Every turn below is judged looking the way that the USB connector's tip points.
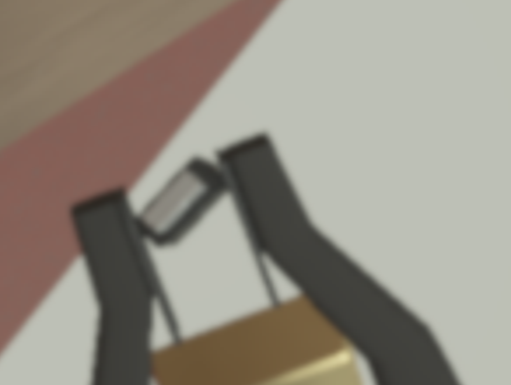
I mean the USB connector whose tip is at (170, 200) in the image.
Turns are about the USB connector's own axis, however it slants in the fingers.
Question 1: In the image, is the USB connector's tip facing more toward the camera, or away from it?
Toward
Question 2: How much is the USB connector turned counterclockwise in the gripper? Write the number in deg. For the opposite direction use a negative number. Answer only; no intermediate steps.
-26
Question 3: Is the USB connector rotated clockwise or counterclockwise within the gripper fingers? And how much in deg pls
26 degrees clockwise
